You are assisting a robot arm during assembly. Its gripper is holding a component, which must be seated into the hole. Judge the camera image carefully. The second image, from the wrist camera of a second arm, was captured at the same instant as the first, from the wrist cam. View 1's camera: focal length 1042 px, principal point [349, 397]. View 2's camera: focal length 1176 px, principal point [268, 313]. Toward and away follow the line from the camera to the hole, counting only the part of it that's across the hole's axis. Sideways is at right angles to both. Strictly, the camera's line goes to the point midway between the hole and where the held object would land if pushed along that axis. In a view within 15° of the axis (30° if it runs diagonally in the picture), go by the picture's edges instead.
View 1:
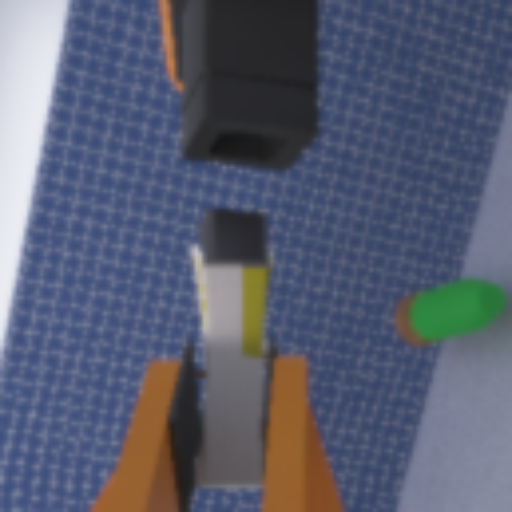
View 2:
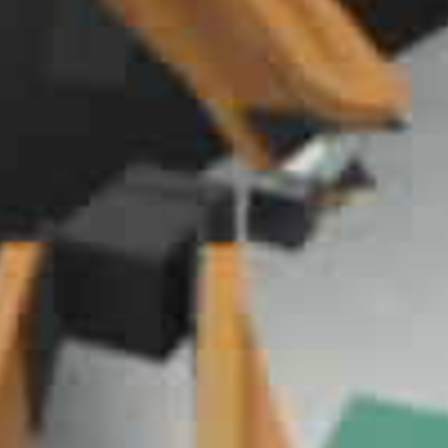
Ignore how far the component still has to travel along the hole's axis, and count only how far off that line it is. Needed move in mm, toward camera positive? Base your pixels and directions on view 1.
11.2 mm

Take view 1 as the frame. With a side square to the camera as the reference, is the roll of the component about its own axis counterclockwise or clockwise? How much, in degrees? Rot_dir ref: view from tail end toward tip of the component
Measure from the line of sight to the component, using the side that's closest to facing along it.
Hard to tell from this view: probably between 26° clockwise and 3° counterclockwise. A closer look or another angle would help.

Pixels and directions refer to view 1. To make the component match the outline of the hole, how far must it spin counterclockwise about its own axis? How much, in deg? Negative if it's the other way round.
-5

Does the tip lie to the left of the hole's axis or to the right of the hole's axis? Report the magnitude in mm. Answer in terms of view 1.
left, 2.3 mm

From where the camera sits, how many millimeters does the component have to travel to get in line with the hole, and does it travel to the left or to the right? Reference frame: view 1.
2.3 mm, to the right

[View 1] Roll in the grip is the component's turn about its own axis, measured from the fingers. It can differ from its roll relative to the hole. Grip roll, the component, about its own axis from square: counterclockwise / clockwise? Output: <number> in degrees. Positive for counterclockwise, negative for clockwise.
-15

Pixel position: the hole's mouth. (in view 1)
[248, 146]

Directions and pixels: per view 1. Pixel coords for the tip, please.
[232, 219]

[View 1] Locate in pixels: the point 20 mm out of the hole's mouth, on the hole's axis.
[247, 276]

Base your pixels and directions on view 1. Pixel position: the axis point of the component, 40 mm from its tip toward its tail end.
[234, 469]

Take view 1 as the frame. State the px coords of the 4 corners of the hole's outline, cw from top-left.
[221, 129], [291, 138], [272, 162], [206, 154]

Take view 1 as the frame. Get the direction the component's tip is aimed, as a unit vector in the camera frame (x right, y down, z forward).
[-0.02, -0.99, 0.14]

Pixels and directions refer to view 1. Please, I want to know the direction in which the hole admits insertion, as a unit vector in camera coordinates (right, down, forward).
[-0.01, -0.99, 0.13]

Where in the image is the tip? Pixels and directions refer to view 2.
[274, 220]

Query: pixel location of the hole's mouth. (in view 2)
[184, 225]

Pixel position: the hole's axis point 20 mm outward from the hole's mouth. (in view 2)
[237, 170]

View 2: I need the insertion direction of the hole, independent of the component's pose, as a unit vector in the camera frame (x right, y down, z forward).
[-0.38, 0.50, -0.77]

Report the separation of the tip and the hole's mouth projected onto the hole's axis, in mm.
7.8 mm

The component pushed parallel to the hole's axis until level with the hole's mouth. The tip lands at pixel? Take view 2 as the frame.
[253, 244]

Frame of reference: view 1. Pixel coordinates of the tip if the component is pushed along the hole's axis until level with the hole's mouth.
[233, 171]
